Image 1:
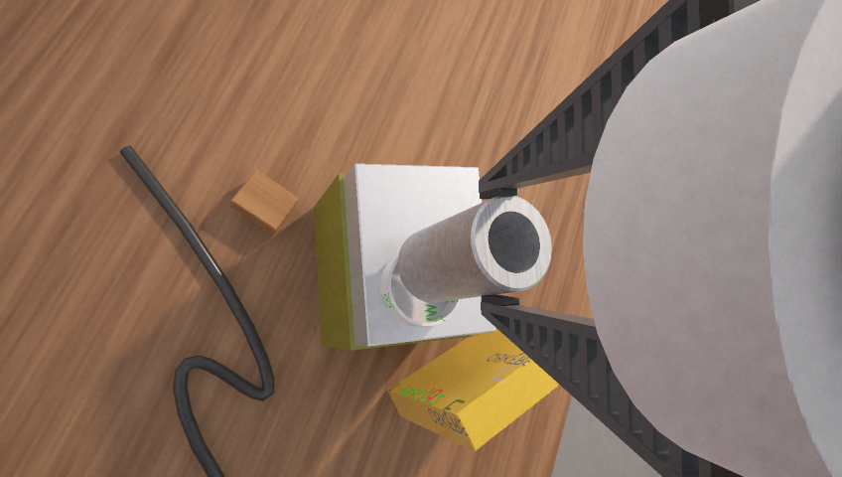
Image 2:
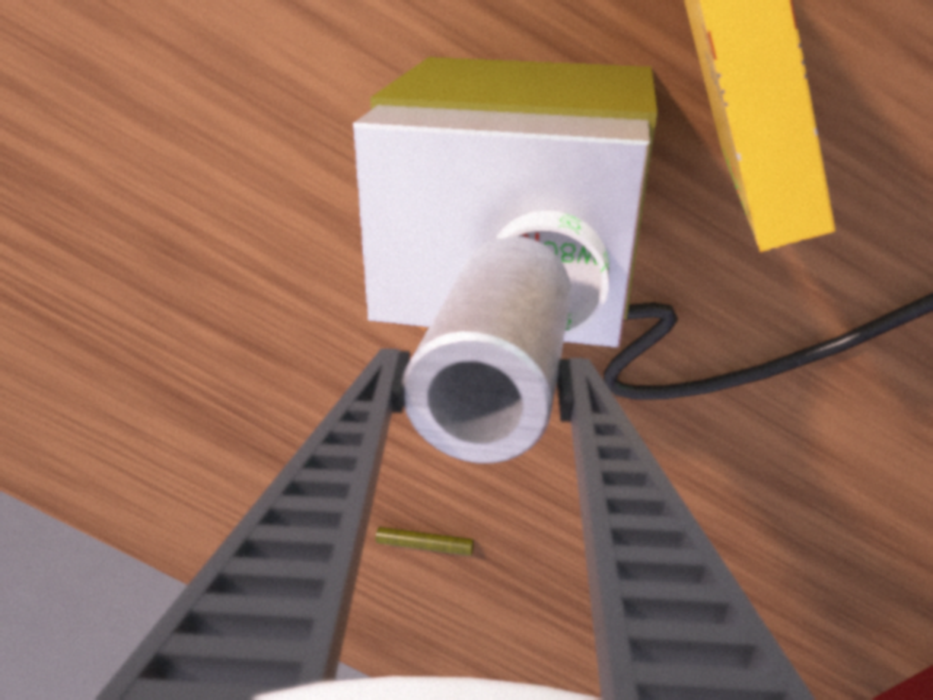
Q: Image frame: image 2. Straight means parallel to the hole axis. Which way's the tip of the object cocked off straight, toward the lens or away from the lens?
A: Away
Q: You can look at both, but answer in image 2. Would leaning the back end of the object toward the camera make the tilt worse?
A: Yes
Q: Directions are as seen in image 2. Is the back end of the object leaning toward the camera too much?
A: Yes
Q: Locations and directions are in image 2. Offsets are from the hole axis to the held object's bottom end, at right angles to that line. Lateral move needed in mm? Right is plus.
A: 7.1 mm
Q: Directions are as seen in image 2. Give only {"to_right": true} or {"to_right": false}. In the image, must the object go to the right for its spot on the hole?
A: {"to_right": true}
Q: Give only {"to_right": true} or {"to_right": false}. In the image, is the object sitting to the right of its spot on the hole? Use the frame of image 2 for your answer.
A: {"to_right": false}
